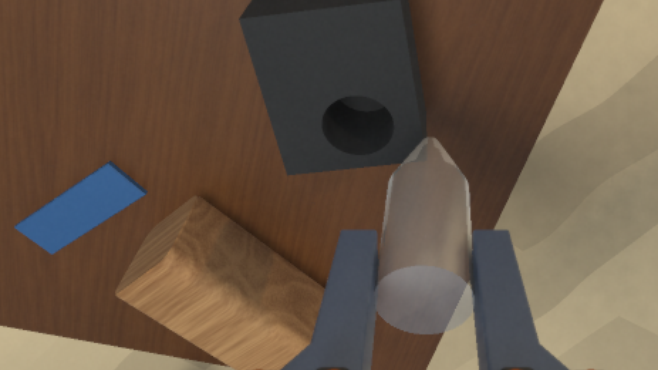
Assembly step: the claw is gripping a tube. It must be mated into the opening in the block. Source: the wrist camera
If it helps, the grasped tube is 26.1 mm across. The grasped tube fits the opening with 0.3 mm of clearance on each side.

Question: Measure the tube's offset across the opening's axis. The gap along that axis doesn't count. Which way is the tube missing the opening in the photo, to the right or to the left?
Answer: It's missing it to the right.

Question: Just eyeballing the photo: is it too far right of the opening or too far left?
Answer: It's too far right.

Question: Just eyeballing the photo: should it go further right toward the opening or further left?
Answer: It should go further left.

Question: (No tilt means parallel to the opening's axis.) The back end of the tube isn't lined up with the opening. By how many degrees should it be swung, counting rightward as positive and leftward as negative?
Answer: +2°

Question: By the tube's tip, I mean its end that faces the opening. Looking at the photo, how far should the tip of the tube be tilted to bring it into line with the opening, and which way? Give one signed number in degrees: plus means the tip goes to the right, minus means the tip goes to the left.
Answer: -2°
